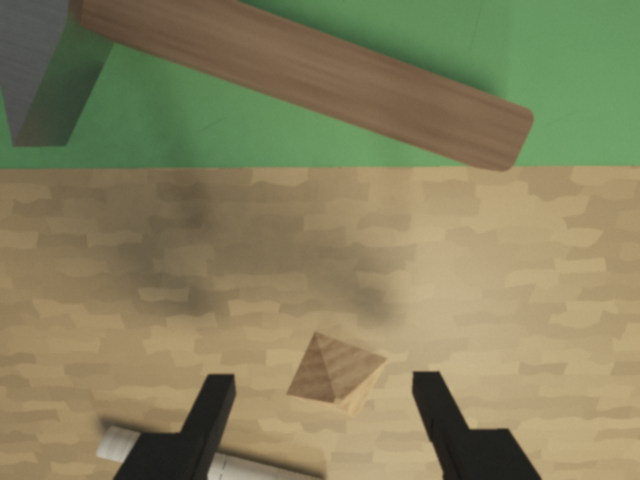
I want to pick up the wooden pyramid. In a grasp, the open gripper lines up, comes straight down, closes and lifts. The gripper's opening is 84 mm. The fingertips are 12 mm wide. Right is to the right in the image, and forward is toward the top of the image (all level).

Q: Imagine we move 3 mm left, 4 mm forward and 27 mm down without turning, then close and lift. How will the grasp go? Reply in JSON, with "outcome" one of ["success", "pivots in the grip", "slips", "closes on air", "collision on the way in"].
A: {"outcome": "closes on air"}
